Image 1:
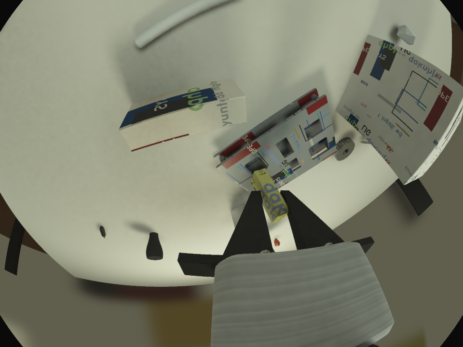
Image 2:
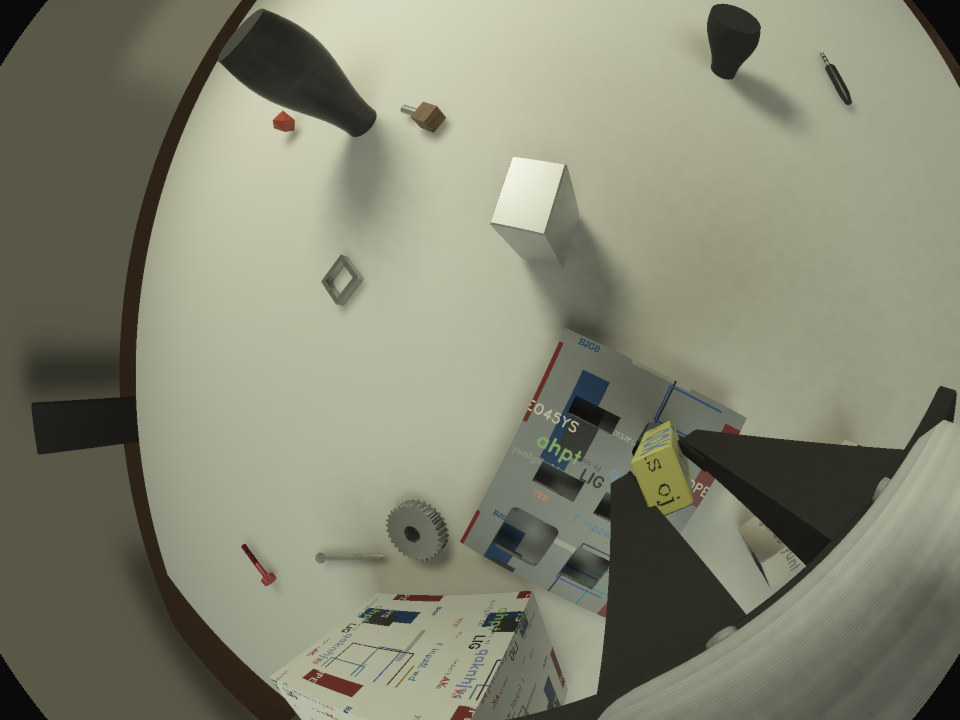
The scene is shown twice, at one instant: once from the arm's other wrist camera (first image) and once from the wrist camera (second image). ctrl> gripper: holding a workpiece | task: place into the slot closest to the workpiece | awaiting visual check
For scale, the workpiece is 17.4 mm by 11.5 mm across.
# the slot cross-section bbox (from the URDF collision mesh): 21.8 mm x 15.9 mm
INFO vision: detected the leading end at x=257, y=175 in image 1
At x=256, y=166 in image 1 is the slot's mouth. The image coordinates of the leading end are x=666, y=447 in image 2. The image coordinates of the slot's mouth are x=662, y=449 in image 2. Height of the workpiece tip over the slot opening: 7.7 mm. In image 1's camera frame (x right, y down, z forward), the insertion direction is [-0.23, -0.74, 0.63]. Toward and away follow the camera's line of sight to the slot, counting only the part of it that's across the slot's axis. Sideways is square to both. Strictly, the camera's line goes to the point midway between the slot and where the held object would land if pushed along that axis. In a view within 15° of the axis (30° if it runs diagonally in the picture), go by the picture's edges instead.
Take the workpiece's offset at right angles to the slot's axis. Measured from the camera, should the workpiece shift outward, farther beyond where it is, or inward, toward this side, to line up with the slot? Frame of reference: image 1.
Inward
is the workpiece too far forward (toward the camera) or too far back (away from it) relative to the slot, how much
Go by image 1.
too far back, 1.6 mm
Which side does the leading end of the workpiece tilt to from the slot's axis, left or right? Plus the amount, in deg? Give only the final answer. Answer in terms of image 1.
Left, 5°
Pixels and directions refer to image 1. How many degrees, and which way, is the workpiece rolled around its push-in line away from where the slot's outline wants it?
37° clockwise.
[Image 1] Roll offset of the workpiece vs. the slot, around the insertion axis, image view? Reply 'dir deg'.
cw 37
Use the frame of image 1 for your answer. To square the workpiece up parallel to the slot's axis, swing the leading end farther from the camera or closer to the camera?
Farther
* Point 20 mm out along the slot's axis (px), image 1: x=264, y=184
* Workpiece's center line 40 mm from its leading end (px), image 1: x=279, y=214
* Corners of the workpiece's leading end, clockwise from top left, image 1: x=254, y=171, x=264, y=168, x=260, y=178, x=250, y=181
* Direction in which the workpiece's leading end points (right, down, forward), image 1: [-0.37, -0.78, 0.51]
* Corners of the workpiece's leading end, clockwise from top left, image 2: x=645, y=433, x=670, y=421, x=687, y=461, x=661, y=473
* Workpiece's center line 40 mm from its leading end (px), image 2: x=662, y=480
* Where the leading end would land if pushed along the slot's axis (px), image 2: x=663, y=442
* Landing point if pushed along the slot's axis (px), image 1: x=254, y=168
